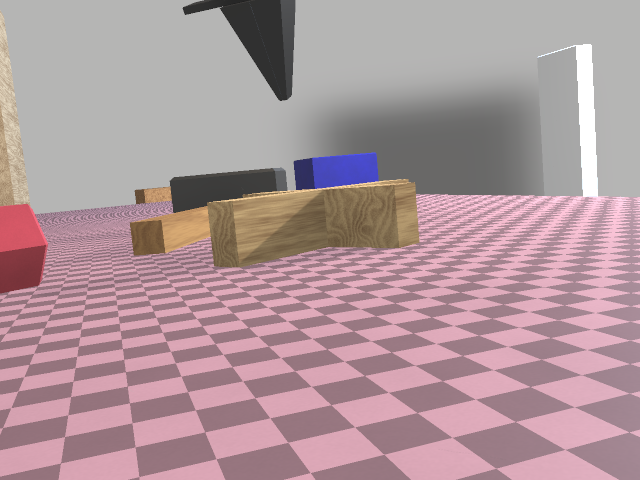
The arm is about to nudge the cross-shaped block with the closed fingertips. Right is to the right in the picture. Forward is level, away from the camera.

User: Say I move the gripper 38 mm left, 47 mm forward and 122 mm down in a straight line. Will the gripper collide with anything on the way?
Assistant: Yes.
